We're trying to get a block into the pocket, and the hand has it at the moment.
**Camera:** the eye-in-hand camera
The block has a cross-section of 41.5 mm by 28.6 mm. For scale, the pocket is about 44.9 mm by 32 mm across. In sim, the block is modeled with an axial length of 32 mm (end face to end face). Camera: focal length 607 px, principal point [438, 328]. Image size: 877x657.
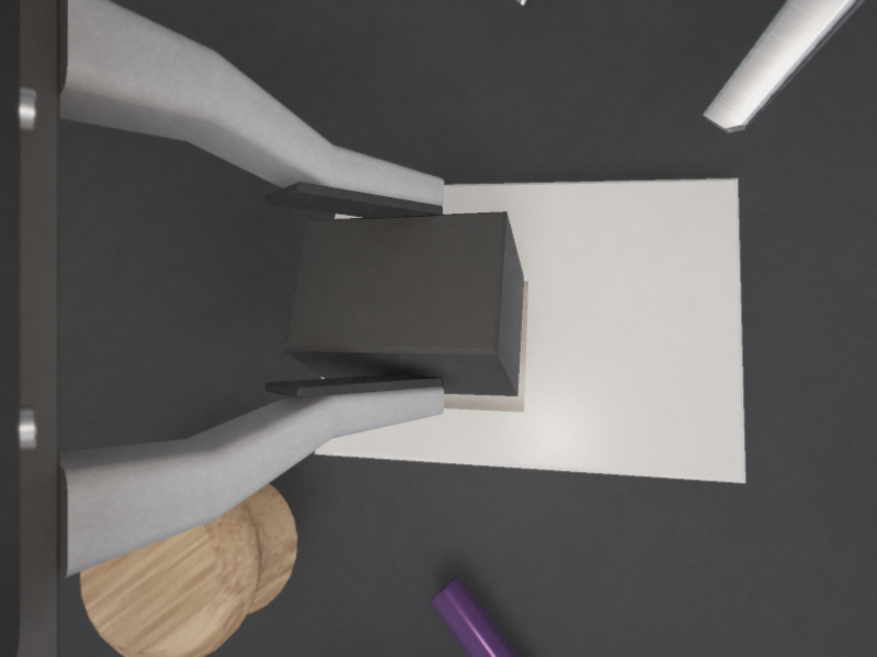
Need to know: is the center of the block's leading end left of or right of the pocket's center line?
Right
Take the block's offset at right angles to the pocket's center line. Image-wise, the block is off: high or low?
High
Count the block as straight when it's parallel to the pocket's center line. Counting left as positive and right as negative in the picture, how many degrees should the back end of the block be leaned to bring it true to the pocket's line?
-3°
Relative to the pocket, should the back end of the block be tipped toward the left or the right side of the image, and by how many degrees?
Toward the right side, 3 degrees
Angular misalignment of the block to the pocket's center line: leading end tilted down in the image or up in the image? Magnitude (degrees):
11° down
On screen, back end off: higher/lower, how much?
Higher, 11°
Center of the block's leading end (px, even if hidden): [433, 335]
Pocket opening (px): [434, 342]
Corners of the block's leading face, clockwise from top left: [363, 284], [520, 282], [514, 393], [347, 387]
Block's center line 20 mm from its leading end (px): [410, 303]
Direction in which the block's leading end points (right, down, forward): [0.24, 0.35, 0.91]
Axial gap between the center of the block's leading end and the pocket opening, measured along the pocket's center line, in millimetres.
Can't tell exactly when looking along the axis: roughly 0 to 9 mm. A look from the side would help.
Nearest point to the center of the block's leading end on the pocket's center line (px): [429, 338]
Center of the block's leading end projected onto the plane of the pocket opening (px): [438, 339]
